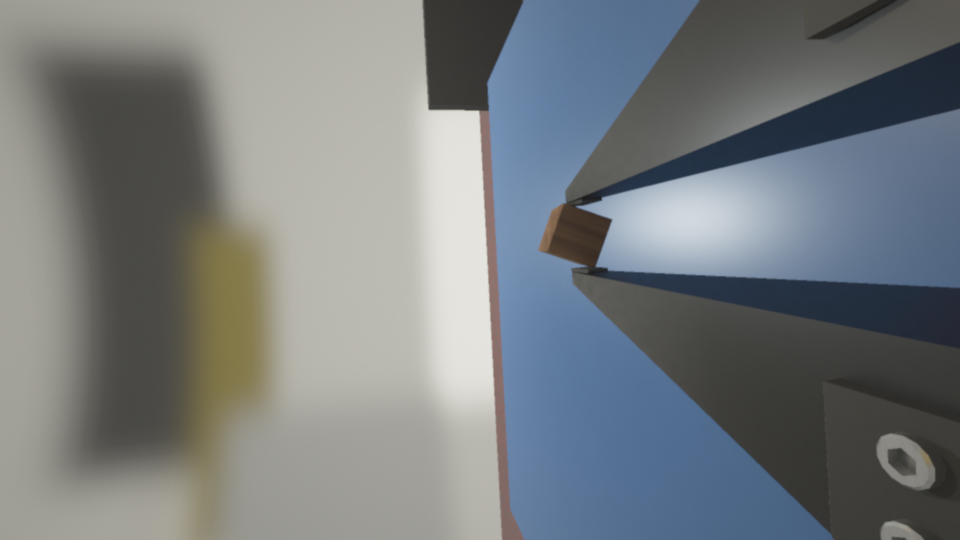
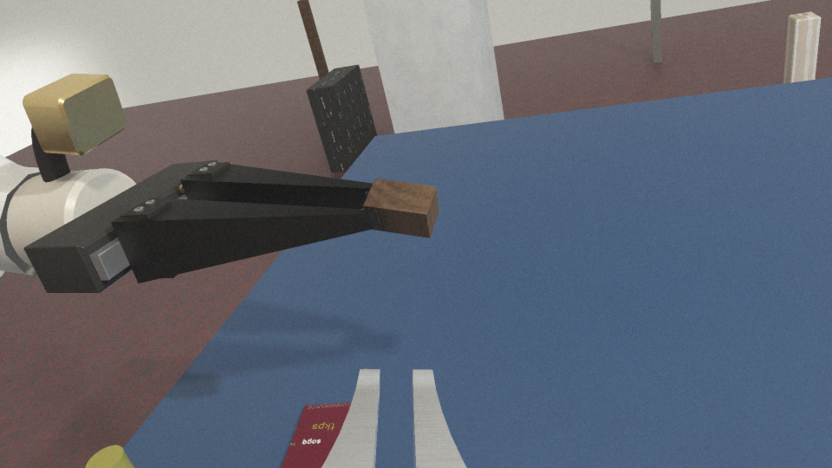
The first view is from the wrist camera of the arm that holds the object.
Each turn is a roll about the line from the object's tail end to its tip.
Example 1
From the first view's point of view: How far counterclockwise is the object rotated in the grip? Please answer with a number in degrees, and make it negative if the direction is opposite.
-24

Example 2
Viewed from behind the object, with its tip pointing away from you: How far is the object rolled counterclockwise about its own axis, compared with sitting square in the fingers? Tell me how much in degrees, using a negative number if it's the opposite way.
-24

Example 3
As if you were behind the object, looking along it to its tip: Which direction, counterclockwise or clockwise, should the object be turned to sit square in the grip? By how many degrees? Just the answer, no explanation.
Counterclockwise, 24°

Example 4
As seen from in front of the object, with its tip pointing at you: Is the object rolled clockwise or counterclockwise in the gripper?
Counterclockwise
